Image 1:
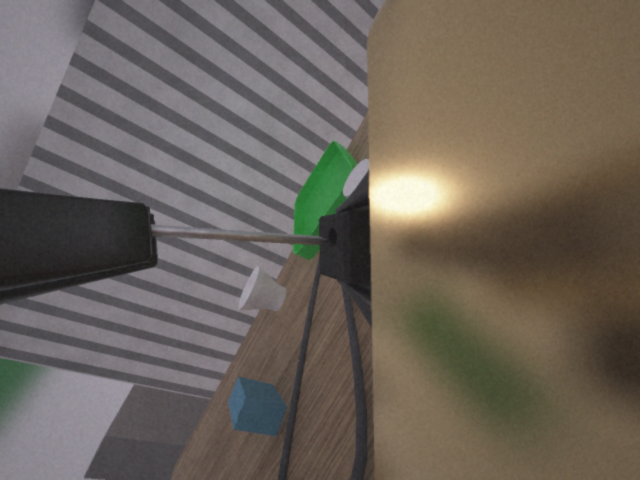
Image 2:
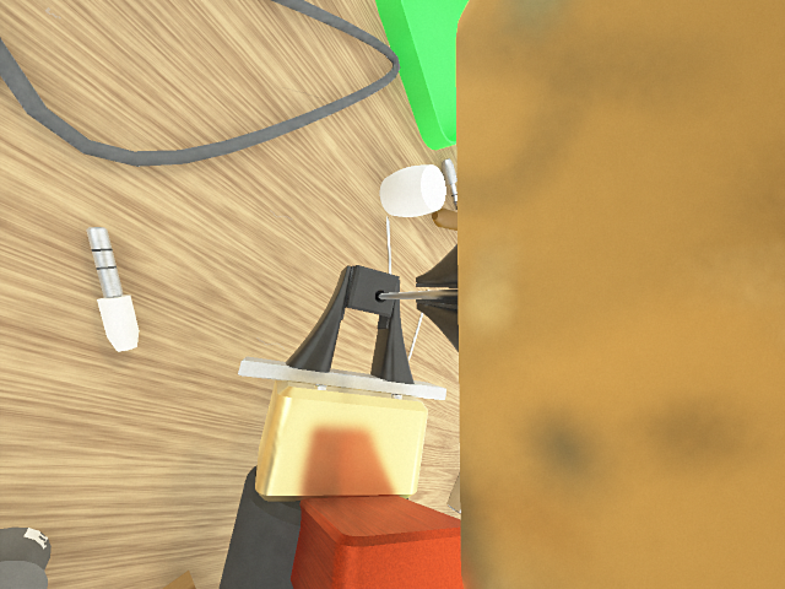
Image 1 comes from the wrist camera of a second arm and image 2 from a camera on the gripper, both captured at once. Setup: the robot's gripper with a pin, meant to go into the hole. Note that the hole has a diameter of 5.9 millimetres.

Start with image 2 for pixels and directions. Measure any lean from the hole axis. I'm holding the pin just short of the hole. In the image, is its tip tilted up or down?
Down
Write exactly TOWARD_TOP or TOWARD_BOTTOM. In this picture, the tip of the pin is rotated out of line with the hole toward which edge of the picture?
TOWARD_BOTTOM
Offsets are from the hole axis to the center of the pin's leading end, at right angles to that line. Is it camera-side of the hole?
Yes.
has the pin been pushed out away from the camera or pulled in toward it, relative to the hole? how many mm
pulled in toward the camera, 1 mm
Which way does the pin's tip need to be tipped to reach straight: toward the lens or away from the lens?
Away from the lens, by 5.4°.
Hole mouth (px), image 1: x=332, y=237
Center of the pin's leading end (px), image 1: x=330, y=241
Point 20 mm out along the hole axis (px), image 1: x=271, y=239
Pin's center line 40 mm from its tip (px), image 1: x=191, y=232
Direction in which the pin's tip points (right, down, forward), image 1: [0.93, 0.06, 0.36]
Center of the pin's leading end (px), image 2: x=378, y=296
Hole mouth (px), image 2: x=380, y=296
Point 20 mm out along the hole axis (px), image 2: x=396, y=297
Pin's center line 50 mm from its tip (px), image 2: x=442, y=294
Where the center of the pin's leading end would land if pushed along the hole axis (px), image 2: x=378, y=296
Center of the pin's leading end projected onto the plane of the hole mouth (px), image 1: x=332, y=241
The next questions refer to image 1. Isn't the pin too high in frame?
No
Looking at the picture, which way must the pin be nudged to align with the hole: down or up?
Up
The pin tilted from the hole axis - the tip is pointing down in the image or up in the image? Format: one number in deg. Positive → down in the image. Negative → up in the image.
5.0
